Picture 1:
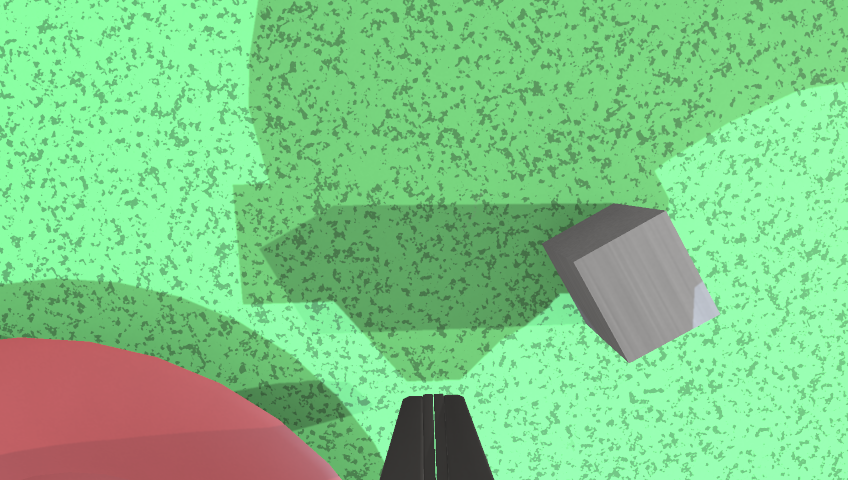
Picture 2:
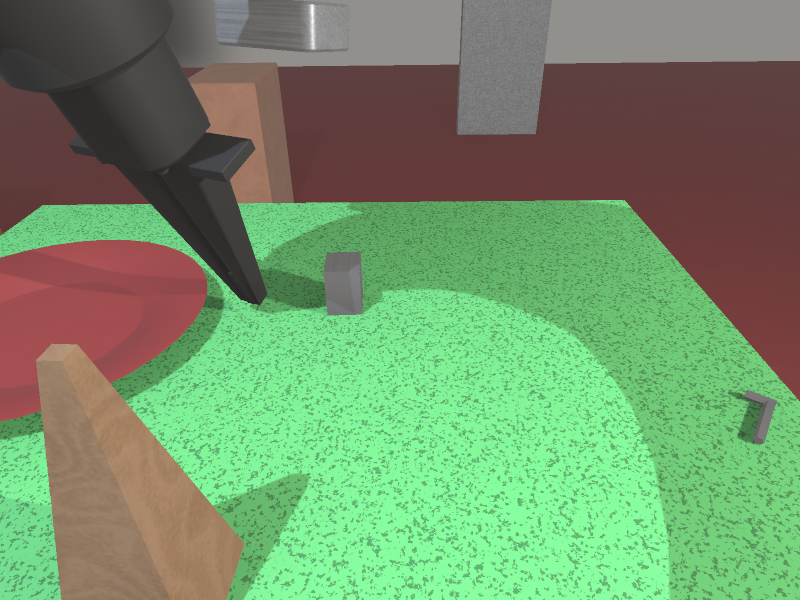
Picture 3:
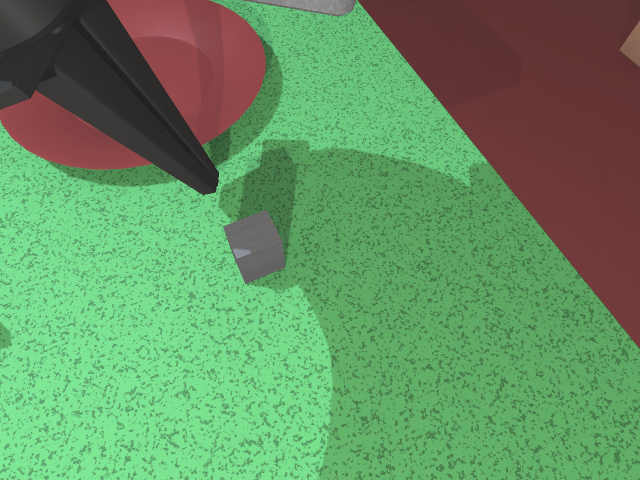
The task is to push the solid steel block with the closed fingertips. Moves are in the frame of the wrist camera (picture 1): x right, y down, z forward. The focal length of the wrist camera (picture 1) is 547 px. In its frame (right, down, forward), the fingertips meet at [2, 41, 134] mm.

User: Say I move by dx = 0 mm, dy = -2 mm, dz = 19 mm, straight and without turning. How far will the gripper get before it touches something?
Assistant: About 10 mm

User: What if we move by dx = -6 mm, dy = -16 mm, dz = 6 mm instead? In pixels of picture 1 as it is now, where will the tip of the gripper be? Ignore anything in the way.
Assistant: [408, 337]
